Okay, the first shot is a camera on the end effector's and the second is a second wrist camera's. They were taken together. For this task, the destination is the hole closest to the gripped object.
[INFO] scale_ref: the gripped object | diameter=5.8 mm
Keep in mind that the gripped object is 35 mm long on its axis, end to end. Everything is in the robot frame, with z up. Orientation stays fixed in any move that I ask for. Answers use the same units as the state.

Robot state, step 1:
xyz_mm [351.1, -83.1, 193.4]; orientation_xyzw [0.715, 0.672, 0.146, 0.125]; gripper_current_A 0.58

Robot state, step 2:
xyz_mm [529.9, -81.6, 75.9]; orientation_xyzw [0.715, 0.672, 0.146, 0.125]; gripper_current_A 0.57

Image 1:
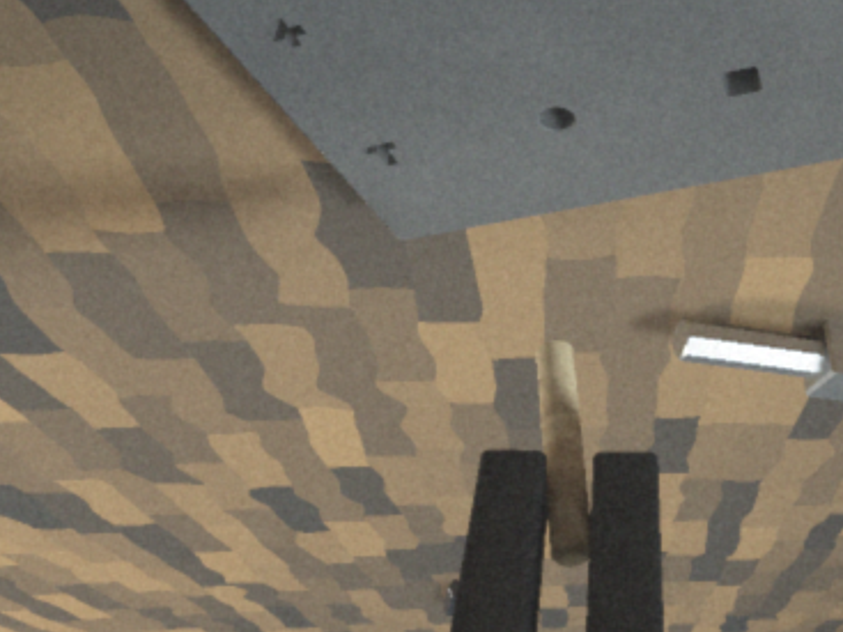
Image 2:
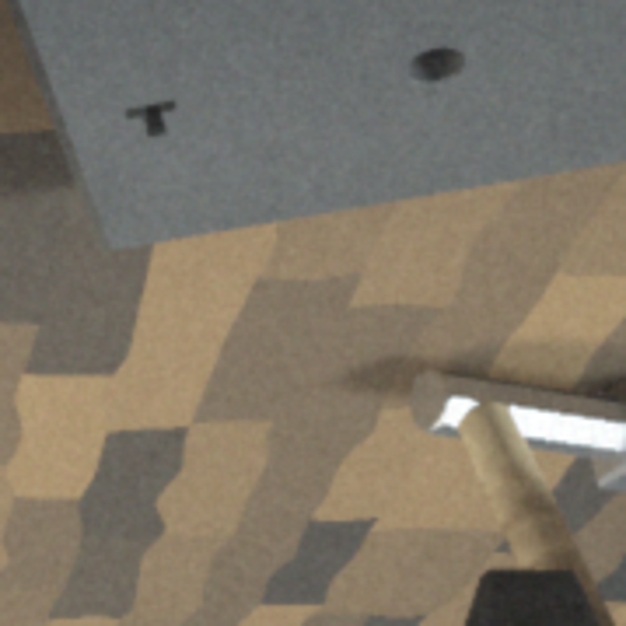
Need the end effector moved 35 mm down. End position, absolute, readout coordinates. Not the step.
[529.9, -81.6, 40.9]
